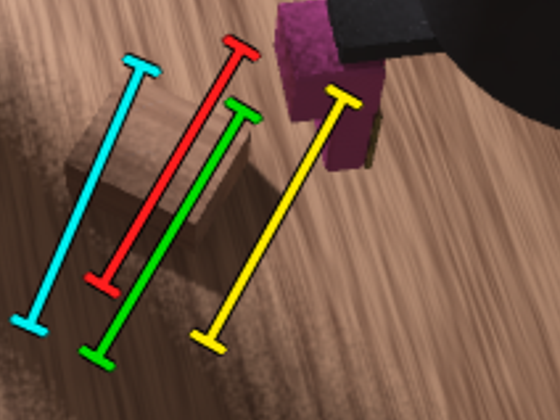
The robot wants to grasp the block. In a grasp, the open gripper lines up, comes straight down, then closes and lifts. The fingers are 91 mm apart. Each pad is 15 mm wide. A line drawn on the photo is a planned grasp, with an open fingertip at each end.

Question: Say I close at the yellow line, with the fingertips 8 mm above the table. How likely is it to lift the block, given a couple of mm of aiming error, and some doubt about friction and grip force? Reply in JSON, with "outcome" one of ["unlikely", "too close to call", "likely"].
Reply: {"outcome": "unlikely"}
